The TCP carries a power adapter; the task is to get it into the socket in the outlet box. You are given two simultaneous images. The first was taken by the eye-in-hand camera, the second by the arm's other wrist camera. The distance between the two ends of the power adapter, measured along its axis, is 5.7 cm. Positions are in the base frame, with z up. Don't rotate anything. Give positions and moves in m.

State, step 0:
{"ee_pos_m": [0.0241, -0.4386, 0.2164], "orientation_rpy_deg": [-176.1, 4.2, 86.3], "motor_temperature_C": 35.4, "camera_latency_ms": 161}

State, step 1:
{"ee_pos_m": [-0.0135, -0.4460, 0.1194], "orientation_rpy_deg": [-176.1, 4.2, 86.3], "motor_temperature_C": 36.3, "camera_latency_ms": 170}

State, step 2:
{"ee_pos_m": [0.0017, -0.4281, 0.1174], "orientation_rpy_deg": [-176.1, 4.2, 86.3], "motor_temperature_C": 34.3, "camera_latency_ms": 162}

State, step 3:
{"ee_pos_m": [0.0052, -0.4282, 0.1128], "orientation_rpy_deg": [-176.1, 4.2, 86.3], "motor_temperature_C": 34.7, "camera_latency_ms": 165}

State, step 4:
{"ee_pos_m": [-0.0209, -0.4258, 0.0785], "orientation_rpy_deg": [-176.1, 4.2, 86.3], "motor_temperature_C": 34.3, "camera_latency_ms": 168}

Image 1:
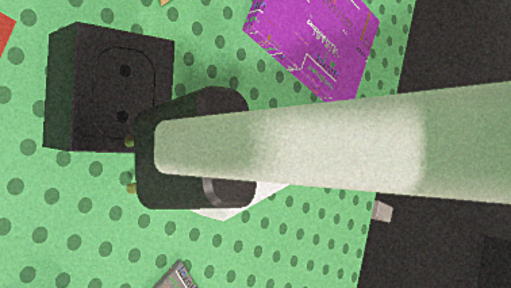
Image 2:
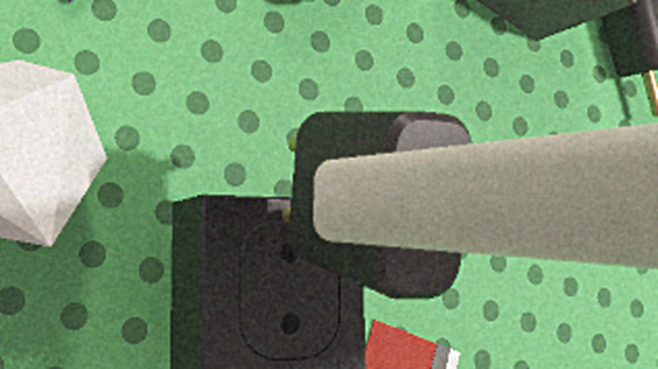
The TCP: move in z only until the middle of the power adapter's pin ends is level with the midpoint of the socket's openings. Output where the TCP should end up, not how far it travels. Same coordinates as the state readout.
[-0.0209, -0.4258, 0.0744]
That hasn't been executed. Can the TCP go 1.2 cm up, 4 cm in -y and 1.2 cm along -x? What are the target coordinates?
[-0.0329, -0.4658, 0.0905]
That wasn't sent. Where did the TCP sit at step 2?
[0.0017, -0.4281, 0.1174]
